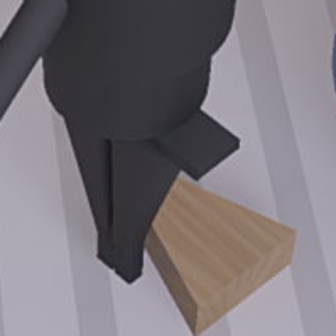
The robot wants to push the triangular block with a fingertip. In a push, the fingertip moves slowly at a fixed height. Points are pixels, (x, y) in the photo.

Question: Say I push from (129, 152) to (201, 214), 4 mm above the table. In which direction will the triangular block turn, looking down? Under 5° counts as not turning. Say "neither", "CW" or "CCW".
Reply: neither
